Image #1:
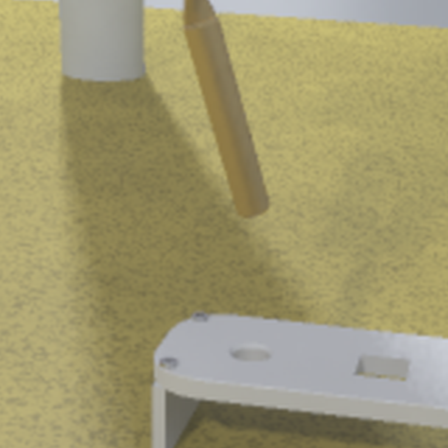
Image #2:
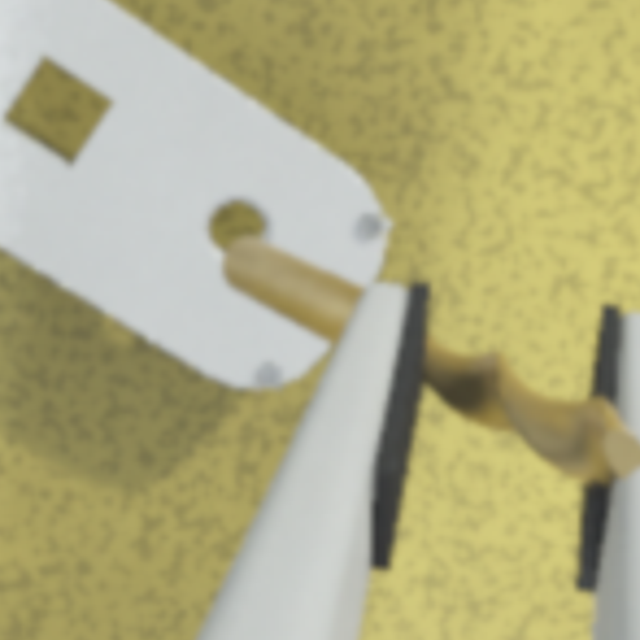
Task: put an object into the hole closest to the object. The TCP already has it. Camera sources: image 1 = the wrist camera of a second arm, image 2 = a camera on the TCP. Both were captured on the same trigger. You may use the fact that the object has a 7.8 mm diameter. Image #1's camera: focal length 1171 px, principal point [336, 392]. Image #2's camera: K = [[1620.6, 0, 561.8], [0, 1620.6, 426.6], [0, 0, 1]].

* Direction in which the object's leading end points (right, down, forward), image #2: [-0.50, -0.26, 0.83]
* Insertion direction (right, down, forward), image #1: [-0.06, 0.90, 0.43]
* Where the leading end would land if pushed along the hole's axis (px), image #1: [250, 351]
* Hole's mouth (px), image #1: [251, 352]
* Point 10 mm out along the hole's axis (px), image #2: [240, 238]
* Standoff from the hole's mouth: 34.3 mm
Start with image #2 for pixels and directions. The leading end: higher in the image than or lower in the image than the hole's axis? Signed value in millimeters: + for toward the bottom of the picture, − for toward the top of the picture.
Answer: 0.5
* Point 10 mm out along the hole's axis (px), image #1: [252, 313]
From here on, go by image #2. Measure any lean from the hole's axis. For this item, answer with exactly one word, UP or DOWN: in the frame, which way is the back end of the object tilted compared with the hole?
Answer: DOWN
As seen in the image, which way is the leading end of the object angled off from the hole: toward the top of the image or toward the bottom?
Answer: top
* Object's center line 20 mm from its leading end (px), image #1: [230, 127]
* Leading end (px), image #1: [254, 212]
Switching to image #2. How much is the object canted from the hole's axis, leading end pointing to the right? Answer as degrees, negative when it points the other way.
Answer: -16.8
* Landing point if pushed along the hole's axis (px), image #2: [237, 233]
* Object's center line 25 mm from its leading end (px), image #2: [317, 300]
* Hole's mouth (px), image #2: [237, 230]
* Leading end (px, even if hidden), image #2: [247, 264]
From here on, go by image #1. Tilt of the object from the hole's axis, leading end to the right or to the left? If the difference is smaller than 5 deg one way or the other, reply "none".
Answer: Right
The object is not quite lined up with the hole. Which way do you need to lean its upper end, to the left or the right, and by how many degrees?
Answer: To the right, 16.5°
